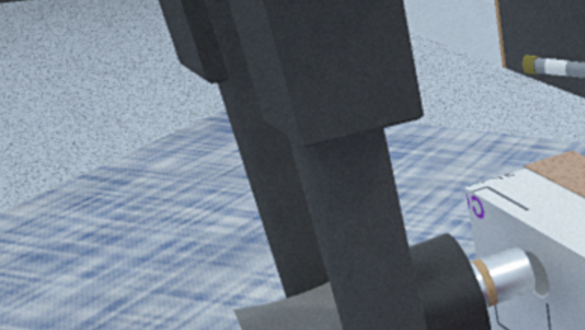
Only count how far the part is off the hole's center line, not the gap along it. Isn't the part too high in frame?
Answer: Yes
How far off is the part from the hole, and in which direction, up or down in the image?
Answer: 2.6 mm up
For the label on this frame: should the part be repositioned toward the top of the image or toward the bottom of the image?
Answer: Bottom
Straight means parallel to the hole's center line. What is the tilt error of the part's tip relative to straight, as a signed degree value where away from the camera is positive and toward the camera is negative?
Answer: -9°
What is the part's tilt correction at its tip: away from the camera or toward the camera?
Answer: The tip needs 9° away from the camera.
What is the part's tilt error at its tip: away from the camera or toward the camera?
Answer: The tip is off by 9° toward the camera.
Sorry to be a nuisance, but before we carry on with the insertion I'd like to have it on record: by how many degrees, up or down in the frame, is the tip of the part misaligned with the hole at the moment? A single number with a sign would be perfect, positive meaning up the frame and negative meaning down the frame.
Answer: -3°
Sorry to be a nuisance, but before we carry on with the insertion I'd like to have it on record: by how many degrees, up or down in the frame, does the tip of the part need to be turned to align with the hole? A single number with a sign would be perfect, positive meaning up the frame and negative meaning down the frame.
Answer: +3°
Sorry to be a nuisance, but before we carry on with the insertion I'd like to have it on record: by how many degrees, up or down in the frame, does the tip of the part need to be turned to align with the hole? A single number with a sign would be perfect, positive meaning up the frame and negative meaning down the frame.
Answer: +3°
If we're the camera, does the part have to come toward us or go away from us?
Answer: away from us
